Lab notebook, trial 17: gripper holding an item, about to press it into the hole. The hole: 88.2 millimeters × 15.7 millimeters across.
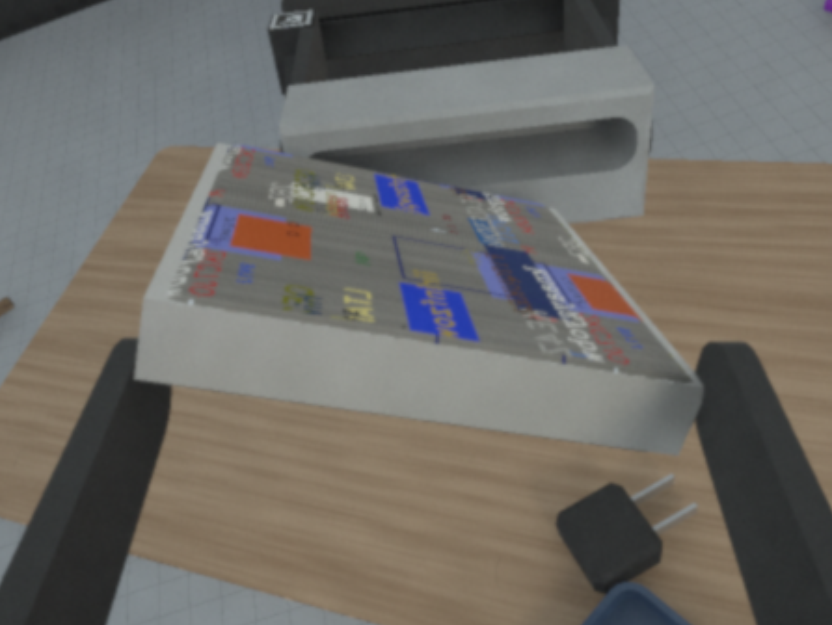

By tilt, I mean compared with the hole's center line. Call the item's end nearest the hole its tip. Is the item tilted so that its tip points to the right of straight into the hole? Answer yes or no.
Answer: no
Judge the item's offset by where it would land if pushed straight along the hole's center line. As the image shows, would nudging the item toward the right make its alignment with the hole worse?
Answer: No
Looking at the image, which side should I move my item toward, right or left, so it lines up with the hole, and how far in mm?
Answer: Right, 21.3 mm
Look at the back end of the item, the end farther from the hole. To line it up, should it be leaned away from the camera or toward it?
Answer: Away
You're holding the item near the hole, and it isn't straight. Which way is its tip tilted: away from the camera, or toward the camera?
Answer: away
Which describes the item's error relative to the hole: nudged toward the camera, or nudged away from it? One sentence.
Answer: It's nudged away from the camera.
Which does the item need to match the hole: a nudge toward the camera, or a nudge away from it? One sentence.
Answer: It needs a nudge toward the camera.
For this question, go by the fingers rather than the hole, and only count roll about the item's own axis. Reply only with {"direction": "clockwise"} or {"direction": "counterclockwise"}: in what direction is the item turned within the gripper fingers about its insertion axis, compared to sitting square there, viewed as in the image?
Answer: {"direction": "clockwise"}
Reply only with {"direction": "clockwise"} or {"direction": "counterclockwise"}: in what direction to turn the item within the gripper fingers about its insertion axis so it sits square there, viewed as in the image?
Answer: {"direction": "counterclockwise"}
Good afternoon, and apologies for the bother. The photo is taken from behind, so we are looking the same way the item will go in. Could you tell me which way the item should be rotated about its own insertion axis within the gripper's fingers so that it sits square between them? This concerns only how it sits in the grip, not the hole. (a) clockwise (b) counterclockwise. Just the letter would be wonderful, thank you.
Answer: b
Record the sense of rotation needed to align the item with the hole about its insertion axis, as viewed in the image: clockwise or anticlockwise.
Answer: anticlockwise
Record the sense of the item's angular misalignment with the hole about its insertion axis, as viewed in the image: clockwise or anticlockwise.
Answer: clockwise
